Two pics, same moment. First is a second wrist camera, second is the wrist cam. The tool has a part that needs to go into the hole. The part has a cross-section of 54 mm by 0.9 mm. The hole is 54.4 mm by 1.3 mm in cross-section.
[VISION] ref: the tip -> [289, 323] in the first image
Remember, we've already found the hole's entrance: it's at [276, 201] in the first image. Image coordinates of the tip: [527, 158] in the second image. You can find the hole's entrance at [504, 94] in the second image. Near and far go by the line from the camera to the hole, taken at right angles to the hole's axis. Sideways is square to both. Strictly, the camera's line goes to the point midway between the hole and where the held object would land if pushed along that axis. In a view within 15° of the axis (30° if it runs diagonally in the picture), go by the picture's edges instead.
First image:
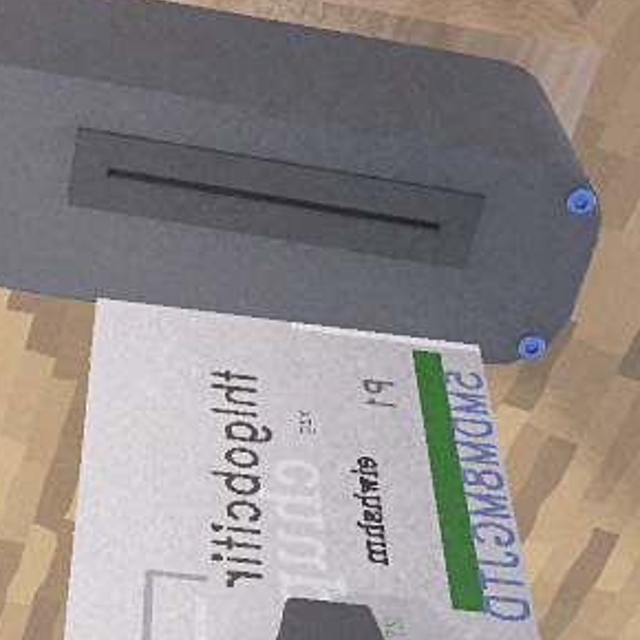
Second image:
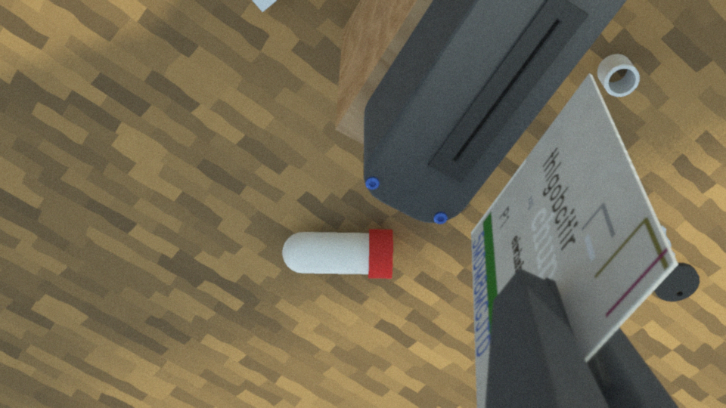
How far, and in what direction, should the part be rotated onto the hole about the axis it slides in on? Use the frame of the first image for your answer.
2 degrees clockwise
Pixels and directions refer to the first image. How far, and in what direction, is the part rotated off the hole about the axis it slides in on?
2 degrees counterclockwise
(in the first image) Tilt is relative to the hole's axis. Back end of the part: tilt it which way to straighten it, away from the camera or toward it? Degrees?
Toward the camera, 6°
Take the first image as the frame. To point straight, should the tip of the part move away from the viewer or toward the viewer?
away
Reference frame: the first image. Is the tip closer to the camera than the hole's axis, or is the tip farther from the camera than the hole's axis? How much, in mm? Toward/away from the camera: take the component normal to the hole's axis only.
0.0 mm
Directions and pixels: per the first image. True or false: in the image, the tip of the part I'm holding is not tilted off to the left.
True
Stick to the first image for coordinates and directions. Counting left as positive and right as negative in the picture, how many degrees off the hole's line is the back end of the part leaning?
2°
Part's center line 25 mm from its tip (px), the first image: [295, 435]
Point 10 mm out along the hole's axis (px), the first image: [279, 228]
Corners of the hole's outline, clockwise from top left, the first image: [115, 170], [435, 224], [433, 231], [114, 178]
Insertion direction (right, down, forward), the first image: [0.00, -0.56, 0.83]
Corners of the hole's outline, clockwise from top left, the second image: [554, 22], [558, 24], [458, 159], [454, 157]
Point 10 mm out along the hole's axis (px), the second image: [509, 108]
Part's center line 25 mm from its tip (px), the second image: [536, 203]
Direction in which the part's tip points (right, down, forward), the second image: [0.10, -0.48, 0.87]
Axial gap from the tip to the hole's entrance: 41.4 mm
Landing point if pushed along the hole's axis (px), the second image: [504, 94]
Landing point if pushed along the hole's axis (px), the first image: [275, 201]
